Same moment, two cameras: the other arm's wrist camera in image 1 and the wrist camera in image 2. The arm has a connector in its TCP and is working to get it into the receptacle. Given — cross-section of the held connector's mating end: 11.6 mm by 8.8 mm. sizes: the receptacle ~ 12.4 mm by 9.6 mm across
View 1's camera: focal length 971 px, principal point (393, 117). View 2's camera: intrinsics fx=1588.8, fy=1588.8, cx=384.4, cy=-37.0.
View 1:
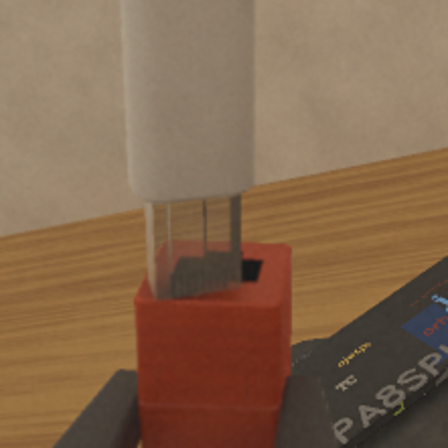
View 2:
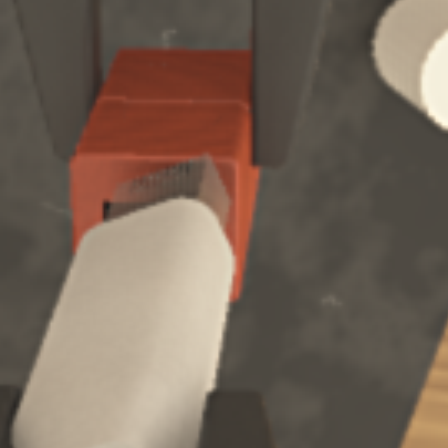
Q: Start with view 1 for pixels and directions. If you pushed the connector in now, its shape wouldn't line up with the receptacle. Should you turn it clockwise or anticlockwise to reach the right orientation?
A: Turn it clockwise.

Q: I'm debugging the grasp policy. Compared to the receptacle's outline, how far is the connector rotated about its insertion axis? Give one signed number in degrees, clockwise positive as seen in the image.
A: -22.4°

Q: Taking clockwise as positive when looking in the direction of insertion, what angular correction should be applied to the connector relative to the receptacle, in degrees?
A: 22.4°

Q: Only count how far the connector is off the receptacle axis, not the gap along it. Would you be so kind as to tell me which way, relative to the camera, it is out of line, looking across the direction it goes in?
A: Toward the camera

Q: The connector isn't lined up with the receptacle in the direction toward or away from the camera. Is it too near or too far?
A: Too near

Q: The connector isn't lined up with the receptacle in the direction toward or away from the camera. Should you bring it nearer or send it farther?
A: Farther

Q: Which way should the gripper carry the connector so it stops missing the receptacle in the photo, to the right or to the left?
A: It should carry it to the right.
